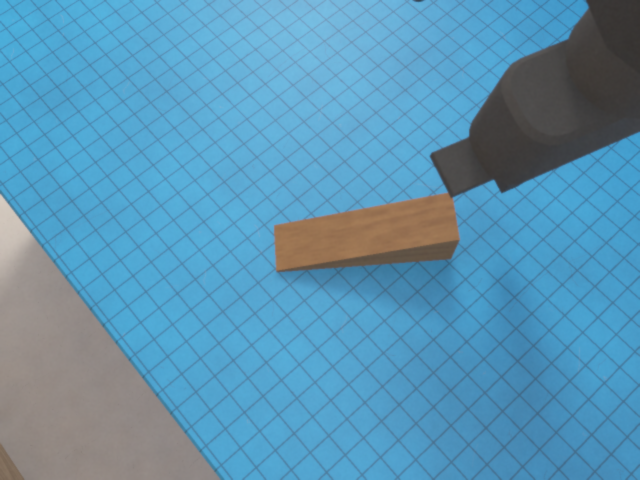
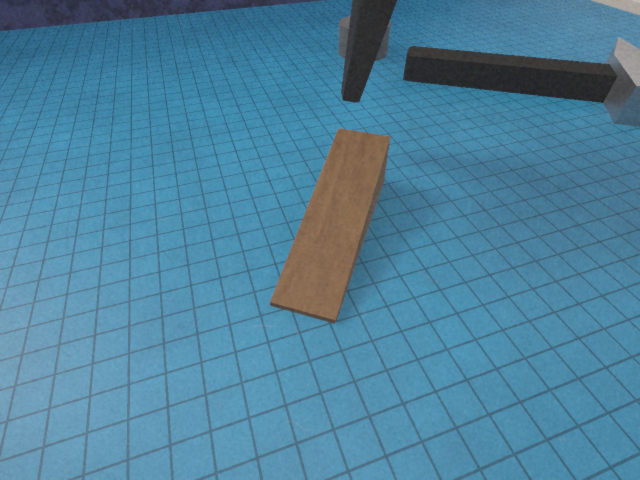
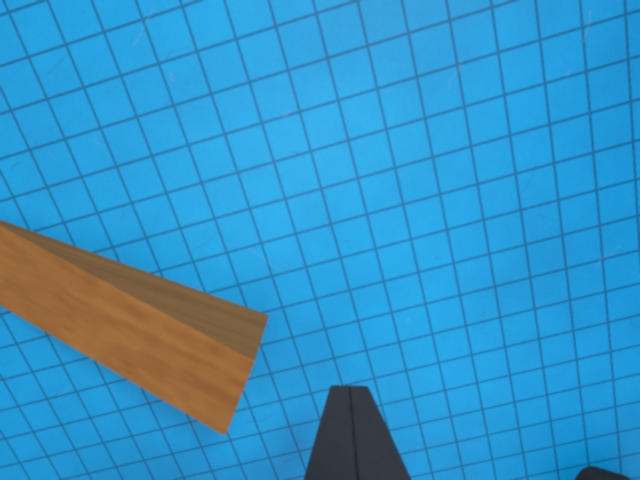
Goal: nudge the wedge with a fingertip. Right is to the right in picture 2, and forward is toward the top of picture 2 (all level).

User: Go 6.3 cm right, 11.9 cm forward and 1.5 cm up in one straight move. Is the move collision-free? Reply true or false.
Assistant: true
